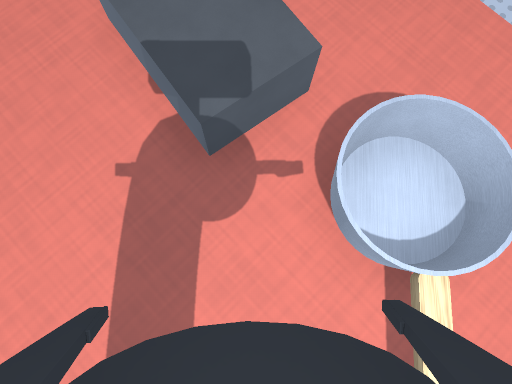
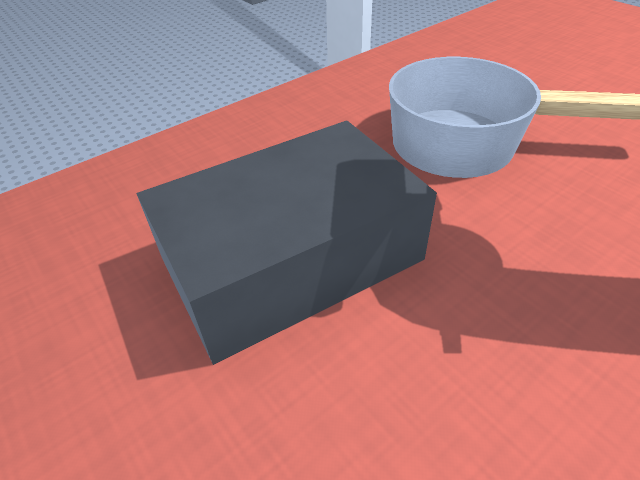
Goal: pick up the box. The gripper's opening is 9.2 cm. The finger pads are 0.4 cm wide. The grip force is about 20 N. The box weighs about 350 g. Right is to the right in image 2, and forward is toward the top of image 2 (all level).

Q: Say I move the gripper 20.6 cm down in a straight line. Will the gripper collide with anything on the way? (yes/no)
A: yes
